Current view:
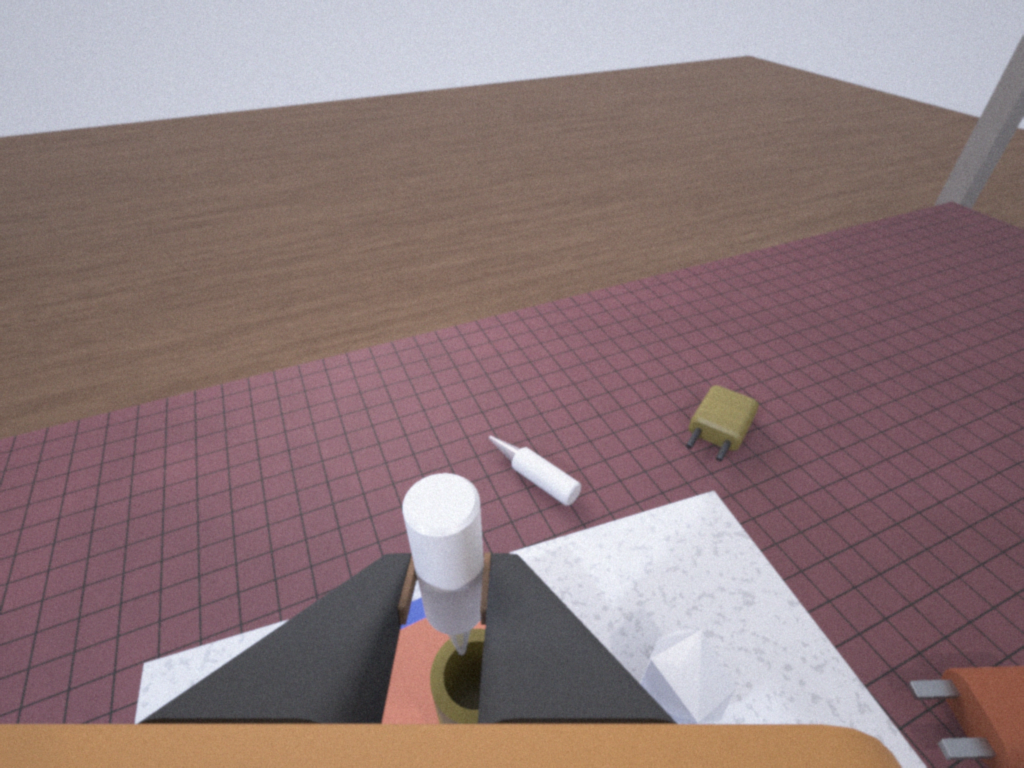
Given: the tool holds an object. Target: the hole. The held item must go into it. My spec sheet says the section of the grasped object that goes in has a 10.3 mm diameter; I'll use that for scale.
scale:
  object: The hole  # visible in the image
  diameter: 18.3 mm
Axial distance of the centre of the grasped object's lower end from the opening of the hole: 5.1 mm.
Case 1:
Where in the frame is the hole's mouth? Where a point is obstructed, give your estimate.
[476, 674]

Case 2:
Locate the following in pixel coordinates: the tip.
[461, 650]

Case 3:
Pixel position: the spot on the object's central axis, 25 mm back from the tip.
[455, 607]

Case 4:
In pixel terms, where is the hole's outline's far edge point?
[471, 641]

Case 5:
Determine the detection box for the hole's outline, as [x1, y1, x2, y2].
[443, 641, 508, 709]

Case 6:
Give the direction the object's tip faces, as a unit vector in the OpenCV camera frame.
[0.00, 0.75, 0.66]

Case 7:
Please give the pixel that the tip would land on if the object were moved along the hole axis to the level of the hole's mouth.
[462, 658]

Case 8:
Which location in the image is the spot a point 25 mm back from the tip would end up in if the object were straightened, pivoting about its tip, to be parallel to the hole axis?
[455, 607]

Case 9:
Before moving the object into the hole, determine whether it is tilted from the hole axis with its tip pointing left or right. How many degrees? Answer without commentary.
0°

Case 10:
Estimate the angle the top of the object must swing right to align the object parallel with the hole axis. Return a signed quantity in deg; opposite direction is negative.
0

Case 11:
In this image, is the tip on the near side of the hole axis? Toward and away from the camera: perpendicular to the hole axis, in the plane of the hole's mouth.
No

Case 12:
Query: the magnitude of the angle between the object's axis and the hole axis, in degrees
0
